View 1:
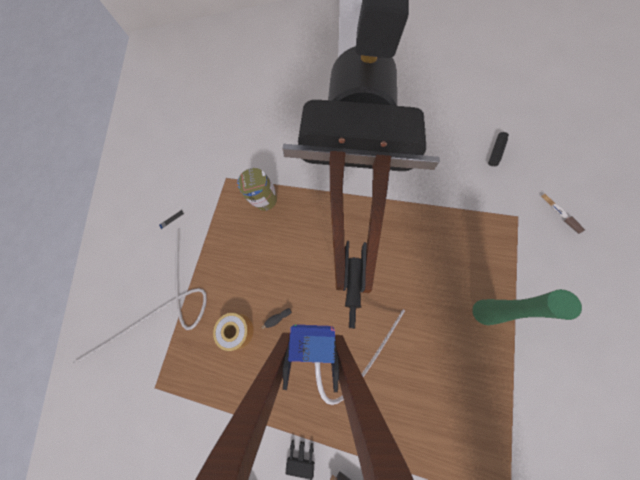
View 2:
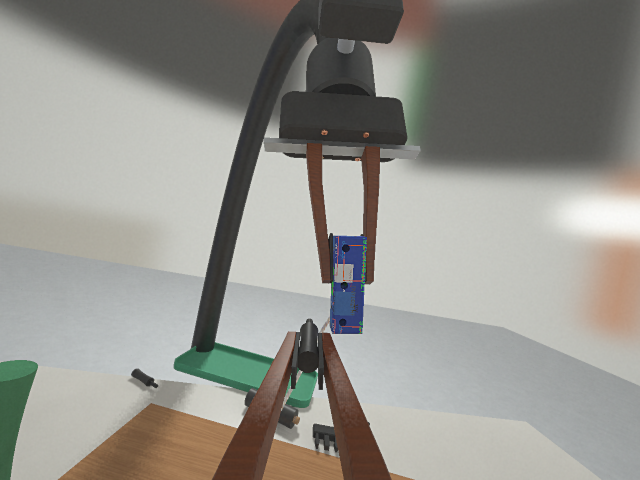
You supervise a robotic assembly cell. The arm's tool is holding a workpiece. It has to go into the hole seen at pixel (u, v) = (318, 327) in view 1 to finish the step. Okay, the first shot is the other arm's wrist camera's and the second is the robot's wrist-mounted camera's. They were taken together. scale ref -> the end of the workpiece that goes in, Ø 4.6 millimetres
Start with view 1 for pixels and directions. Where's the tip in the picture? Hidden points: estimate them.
(351, 328)
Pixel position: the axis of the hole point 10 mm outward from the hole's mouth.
(318, 311)
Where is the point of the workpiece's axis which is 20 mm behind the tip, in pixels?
(353, 298)
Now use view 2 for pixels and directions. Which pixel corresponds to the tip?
(309, 321)
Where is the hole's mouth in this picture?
(342, 322)
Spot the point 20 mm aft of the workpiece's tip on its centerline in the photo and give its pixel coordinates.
(308, 335)
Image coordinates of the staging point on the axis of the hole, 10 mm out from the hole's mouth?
(345, 328)
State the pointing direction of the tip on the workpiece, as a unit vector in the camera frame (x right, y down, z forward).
[0.00, -0.11, 0.99]
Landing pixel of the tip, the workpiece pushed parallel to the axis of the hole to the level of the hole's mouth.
(309, 321)
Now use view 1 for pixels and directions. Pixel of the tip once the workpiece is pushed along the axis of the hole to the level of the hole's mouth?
(351, 328)
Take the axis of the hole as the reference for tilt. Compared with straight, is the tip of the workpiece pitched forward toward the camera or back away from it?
The tip is pitched forward toward the camera.
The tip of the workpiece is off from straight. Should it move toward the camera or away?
away
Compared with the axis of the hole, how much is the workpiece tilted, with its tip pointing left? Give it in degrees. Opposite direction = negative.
3
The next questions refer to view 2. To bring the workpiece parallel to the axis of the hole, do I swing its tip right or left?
left
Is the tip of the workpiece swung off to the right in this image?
Yes.
